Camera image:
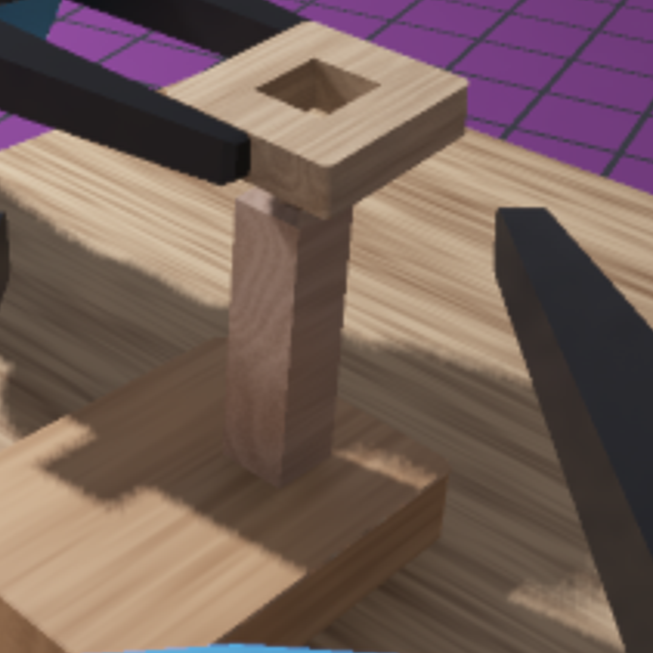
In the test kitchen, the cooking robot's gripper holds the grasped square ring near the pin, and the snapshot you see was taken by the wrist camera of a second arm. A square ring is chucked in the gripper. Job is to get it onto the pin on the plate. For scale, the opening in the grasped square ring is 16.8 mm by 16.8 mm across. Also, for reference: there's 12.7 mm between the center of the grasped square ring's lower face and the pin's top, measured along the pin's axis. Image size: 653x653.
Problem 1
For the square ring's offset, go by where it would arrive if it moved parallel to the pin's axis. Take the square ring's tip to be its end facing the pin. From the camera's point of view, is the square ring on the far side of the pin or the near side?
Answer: The near side
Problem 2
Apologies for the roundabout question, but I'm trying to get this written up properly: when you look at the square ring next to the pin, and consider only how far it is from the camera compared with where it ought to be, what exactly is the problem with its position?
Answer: It's too close to the camera
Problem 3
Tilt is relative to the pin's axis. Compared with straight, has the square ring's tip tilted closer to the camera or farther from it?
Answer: Farther from the camera.
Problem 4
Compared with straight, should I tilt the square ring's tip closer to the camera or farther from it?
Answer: Closer to the camera.
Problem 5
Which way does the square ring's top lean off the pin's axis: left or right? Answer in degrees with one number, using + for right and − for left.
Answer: -4.3
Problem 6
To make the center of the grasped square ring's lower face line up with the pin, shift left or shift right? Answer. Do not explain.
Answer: Left
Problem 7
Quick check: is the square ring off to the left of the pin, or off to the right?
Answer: It's off to the right.
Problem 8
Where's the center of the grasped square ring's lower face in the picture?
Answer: [317, 139]
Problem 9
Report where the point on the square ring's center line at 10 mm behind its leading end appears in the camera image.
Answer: [317, 92]
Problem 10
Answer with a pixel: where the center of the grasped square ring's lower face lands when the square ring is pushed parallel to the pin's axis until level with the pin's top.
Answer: [313, 198]
